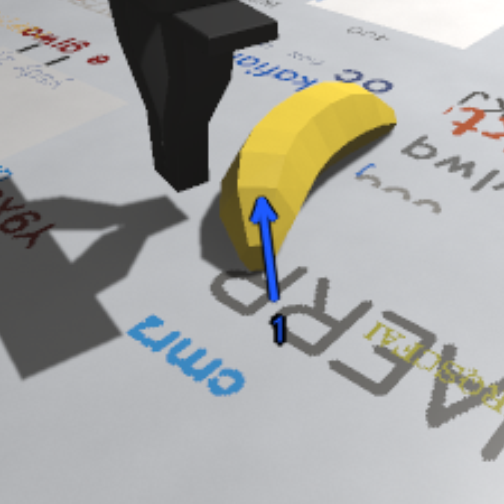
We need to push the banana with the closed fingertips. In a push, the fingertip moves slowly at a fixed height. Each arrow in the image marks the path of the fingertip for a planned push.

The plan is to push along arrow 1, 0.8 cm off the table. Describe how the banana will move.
It slides, and turns clockwise by about 25° (seen from above).
